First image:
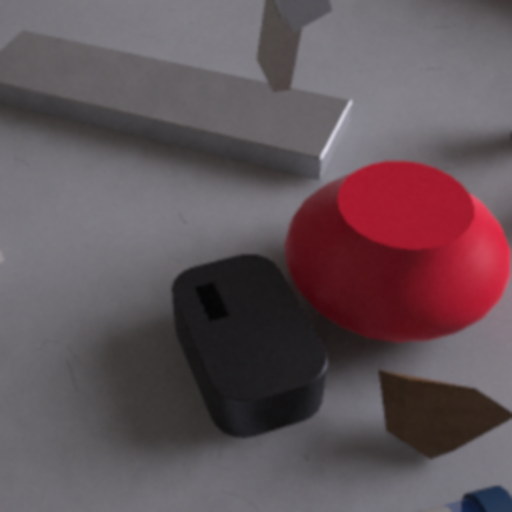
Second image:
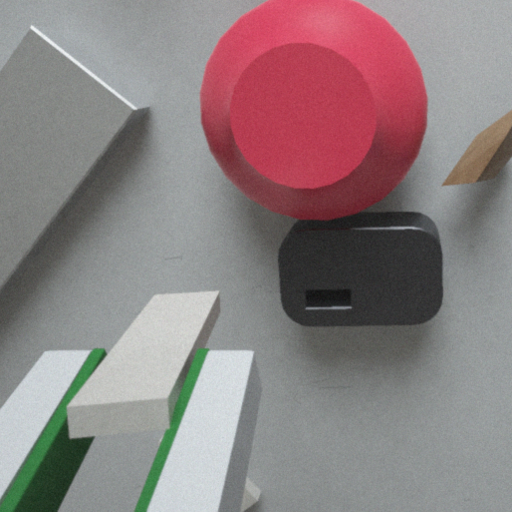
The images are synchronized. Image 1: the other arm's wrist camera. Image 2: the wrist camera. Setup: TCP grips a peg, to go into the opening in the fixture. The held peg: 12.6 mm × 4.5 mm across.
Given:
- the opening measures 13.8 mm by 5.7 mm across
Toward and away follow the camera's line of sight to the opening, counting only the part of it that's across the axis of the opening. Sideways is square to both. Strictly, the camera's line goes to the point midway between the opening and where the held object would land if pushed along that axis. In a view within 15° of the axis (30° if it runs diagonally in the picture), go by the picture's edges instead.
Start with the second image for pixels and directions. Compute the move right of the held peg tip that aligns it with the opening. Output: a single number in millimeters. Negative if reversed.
29.7
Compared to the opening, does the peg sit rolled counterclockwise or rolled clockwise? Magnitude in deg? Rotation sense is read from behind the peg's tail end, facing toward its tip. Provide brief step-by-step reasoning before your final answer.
Across its tip, its midline runs from [155, 305] to [220, 301]
Matched to the opening, that would run from [155, 306] to [220, 300]
So it's rolled about 1° clockwise
So: 1 degree clockwise
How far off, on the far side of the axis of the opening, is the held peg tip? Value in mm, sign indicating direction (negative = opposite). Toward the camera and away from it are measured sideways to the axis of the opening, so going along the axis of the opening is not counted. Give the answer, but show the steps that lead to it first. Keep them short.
The second image: tip at [188, 303], opening at [328, 299]
The first image: tip at [273, 74], opening at [211, 300]
Let g be the gap along the axis, d the offset away from the second image's camera, and s the offset to the right in the second image
s ≈ -29.7 mm
In the second image it looks 8.7 mm out along the axis: 0.44 g + 0.88 d + 0.17 s = 8.7
In the first image it looks 55.8 mm out along the axis: 0.68 g + 0.16 d - 0.71 s = 55.8
Solving: g = 53.7 mm, d = -11.2 mm
So: -11.2
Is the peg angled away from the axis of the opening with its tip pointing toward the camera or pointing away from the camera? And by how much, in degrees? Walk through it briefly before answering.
Tip at [188, 303]
30 mm back along its center line: [141, 381]
If it were straight, that would be at [109, 392]
The difference has a component of 22.1 px toward the camera
At about 5.88 px/mm, that's 22.1 / 5.88 = 3.8 mm
Its tail end leans asin(3.8 / 30) = 7° that way, so its tip points away from the camera
So: 7 degrees away
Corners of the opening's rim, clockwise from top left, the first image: [193, 286], [212, 281], [229, 315], [209, 320]
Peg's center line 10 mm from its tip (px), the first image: [278, 40]
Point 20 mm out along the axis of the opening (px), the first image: [209, 247]
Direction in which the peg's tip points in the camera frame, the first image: [-0.11, 0.56, 0.82]
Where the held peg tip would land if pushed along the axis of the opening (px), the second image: [257, 223]
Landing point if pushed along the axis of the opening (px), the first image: [267, 233]
